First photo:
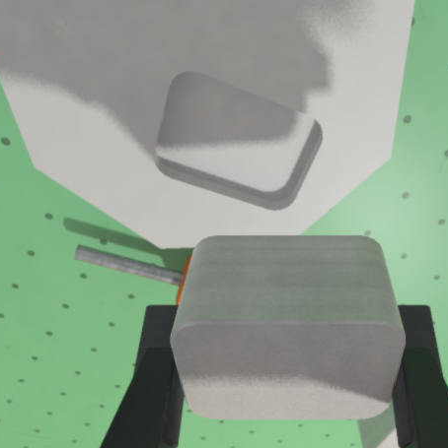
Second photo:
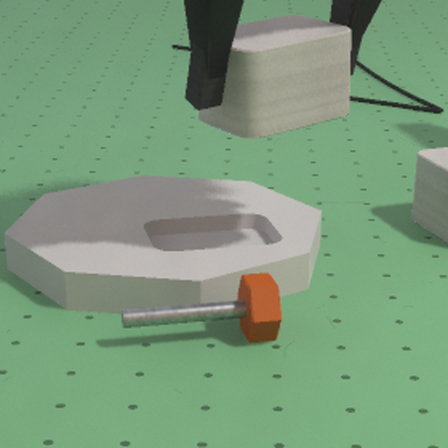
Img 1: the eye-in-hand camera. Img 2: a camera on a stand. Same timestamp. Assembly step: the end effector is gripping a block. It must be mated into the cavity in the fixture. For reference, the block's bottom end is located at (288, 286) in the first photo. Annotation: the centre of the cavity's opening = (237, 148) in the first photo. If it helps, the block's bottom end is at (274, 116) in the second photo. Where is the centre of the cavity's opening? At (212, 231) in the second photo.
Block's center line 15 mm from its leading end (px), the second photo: (273, 68)
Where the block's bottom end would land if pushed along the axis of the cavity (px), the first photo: (280, 199)
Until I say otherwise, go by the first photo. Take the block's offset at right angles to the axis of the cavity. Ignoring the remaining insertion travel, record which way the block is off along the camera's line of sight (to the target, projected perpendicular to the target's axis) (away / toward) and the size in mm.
Away, 17 mm
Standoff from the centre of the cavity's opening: 0.040 m
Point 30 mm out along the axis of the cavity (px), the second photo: (211, 142)
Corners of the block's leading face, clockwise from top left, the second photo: (192, 119), (296, 94), (355, 114), (249, 141)
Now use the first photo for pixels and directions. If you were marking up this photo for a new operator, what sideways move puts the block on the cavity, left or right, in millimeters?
Left, 12 mm
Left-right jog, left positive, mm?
12 mm
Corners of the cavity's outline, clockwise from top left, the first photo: (174, 62), (330, 124), (287, 215), (148, 171)
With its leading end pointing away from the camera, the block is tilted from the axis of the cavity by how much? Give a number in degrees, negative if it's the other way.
-1
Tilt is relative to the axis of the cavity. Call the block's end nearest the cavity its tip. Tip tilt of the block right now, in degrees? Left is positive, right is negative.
-3°
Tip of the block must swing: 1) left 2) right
1
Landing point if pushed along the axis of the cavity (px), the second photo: (271, 239)
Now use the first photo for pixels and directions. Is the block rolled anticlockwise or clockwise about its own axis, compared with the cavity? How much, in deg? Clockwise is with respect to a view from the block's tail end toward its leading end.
22 degrees anticlockwise
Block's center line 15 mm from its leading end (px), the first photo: (288, 334)
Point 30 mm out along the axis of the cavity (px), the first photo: (233, 203)
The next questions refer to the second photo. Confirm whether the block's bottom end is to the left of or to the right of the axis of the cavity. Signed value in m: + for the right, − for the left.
0.020
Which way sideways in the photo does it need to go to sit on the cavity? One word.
left
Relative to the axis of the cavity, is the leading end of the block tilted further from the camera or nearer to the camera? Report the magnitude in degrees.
2 degrees further
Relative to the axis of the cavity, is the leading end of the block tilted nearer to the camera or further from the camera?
Further
